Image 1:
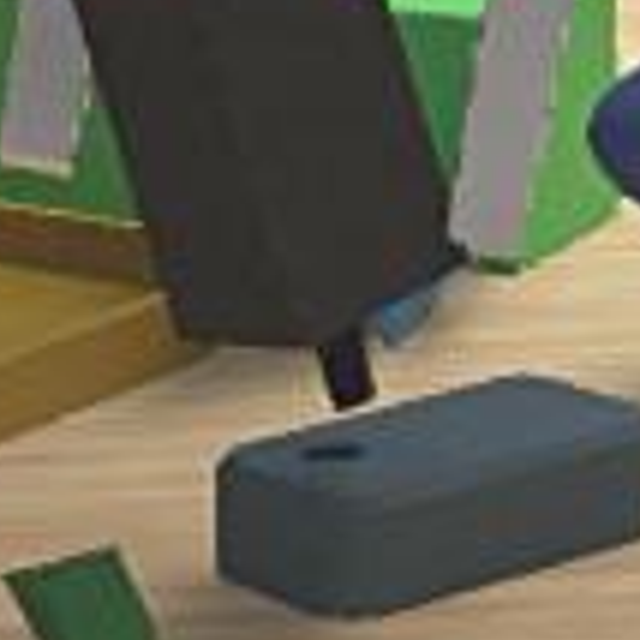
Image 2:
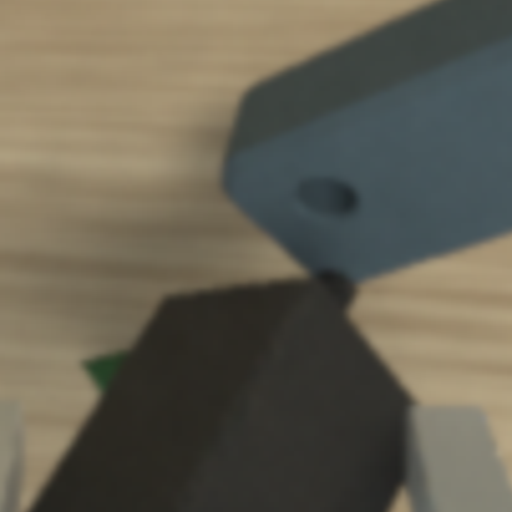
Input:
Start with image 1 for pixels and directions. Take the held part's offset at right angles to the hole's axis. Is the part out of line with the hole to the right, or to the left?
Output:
right
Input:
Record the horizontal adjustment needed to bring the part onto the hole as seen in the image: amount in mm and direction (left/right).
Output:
2.9 mm left
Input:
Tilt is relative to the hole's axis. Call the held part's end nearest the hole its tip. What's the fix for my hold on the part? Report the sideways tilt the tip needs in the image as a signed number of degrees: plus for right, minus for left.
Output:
-16°
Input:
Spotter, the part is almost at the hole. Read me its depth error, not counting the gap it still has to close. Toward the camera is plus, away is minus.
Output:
+6.3 mm
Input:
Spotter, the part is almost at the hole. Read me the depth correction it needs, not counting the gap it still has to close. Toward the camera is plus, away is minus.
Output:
-6.3 mm
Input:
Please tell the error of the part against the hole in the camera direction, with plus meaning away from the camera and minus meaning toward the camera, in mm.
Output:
-6.3 mm
